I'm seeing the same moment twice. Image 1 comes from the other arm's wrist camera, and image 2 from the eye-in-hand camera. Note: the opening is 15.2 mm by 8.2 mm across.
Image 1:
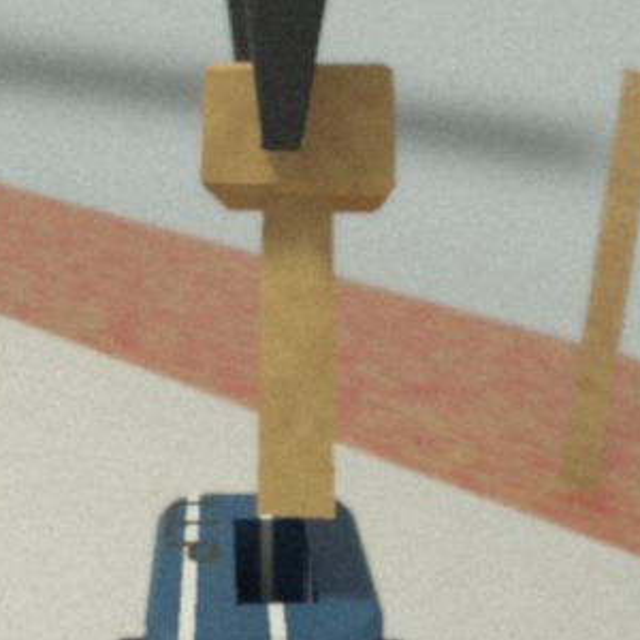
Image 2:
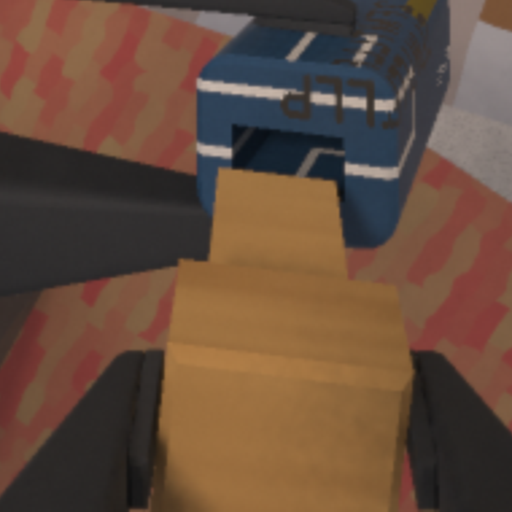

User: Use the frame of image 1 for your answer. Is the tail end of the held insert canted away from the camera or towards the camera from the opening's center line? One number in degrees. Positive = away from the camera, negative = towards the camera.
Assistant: 17
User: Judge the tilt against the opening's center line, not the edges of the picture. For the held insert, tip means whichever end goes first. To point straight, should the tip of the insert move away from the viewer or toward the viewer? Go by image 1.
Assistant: away
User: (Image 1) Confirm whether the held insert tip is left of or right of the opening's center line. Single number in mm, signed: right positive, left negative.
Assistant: 3
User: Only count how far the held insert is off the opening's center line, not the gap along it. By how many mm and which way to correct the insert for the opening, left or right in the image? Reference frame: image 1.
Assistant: 3 mm left
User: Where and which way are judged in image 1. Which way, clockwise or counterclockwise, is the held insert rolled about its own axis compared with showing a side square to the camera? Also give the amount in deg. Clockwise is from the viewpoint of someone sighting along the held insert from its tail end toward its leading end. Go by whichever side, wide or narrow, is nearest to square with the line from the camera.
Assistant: clockwise, 1 degree
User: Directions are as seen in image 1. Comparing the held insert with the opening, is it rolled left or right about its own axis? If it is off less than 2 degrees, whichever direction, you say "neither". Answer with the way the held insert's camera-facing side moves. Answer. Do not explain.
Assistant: left
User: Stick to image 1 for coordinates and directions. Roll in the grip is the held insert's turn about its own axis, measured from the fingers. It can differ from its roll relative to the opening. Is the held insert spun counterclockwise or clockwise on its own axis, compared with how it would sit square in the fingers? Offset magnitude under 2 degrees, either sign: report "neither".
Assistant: clockwise
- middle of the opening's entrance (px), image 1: (272, 557)
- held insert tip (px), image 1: (297, 499)
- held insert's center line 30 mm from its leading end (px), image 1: (299, 215)
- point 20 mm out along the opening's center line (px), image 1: (272, 372)
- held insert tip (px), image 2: (273, 204)
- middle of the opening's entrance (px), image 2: (287, 162)
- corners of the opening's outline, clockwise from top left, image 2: (231, 123), (344, 137), (344, 202), (232, 186)
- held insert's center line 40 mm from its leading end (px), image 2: (276, 437)
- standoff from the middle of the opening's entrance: 6 mm
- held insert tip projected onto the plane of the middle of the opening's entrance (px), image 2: (287, 182)
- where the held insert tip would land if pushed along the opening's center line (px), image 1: (297, 557)
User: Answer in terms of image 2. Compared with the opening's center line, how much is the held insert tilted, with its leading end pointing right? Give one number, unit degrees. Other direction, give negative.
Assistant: -17
